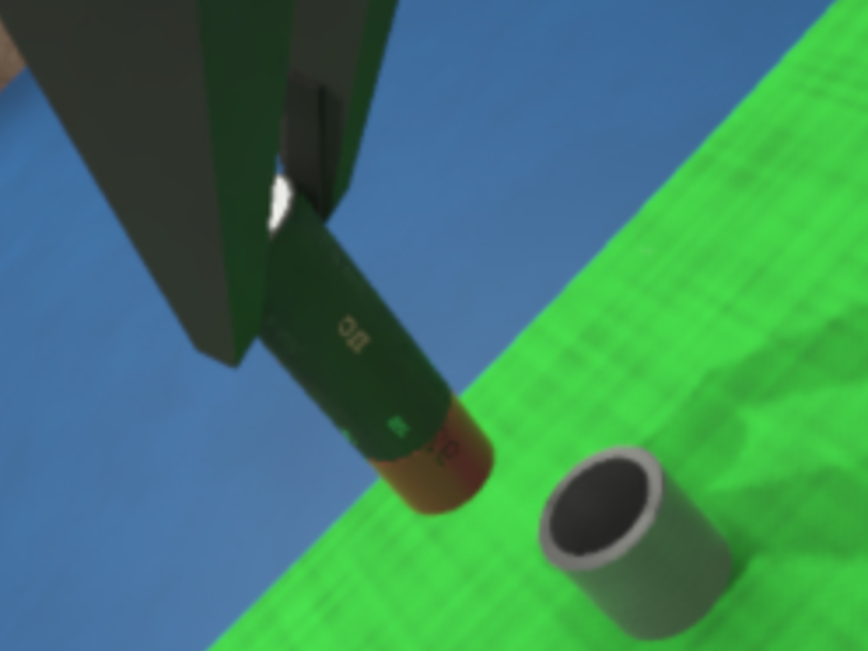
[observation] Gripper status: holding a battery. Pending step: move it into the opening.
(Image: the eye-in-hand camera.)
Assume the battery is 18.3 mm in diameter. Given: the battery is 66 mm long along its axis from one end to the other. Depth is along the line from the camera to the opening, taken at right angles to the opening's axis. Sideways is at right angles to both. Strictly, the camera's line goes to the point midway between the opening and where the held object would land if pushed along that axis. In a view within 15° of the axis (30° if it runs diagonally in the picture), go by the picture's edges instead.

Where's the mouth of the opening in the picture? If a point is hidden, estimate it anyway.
(598, 505)
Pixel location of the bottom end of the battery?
(447, 471)
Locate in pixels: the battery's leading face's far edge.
(422, 443)
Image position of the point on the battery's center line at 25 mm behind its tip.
(376, 385)
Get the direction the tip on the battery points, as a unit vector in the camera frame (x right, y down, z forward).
[0.50, 0.61, 0.61]
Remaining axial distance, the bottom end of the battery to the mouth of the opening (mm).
8.5 mm
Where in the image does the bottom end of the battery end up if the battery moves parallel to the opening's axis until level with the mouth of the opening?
(476, 498)
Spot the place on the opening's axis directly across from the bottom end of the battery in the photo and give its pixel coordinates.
(570, 476)
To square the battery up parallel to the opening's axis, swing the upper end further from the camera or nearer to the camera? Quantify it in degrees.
9° further
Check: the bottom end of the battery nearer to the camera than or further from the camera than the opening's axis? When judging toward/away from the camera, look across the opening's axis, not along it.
further
